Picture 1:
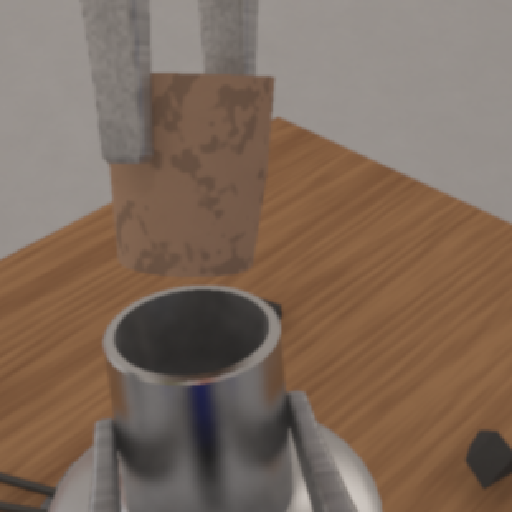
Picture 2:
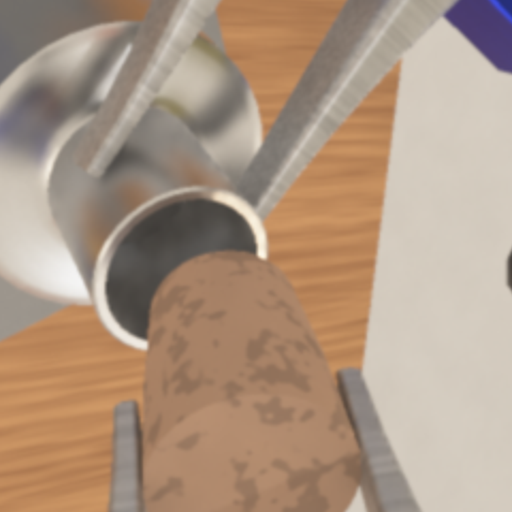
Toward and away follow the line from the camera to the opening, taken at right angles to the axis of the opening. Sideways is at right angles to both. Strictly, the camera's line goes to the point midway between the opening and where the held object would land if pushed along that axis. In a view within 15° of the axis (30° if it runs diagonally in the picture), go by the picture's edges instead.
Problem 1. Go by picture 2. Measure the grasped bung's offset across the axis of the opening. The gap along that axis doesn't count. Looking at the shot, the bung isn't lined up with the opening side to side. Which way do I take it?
Left

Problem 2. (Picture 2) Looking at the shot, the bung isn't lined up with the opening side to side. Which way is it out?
Right

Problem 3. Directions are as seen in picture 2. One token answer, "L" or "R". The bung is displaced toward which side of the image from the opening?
R

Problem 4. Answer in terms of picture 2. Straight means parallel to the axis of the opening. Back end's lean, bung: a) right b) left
b

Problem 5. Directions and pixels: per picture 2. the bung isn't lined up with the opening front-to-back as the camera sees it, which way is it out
forward, toward the camera

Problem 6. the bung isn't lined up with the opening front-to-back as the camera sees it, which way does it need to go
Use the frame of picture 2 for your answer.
back, away from the camera

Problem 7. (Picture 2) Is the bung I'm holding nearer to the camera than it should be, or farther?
It's nearer than it should be.
